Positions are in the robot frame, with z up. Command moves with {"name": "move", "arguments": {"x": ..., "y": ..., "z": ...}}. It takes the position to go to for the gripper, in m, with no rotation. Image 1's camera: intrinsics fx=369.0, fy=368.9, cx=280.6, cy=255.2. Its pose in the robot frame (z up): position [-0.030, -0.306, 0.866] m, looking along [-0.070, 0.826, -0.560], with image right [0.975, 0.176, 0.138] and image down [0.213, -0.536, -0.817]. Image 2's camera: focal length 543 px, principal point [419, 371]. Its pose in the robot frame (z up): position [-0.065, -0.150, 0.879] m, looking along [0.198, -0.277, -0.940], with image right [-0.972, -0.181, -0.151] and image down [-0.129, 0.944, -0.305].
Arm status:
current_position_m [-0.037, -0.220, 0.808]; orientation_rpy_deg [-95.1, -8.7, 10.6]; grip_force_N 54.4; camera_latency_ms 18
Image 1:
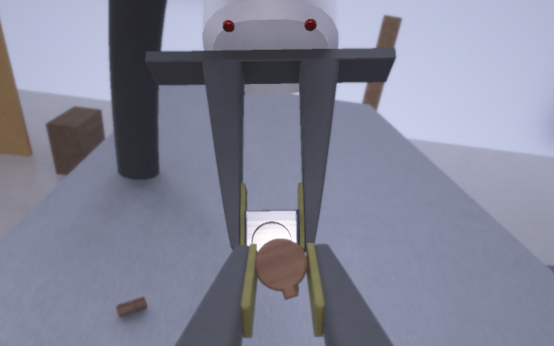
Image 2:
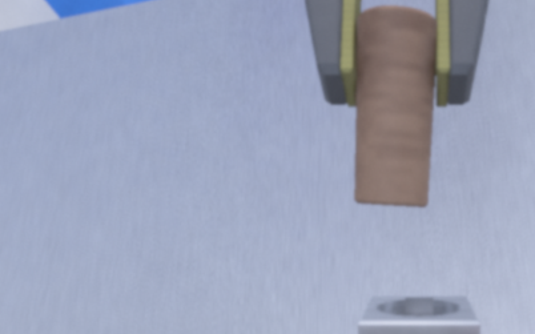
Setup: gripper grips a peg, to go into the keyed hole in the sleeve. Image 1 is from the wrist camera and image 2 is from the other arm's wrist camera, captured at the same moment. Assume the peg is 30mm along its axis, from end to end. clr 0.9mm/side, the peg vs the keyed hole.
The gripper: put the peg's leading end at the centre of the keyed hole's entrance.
{"name": "move", "arguments": {"x": -0.045, "y": -0.202, "z": 0.804}}
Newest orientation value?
[-95.1, -8.7, 10.6]
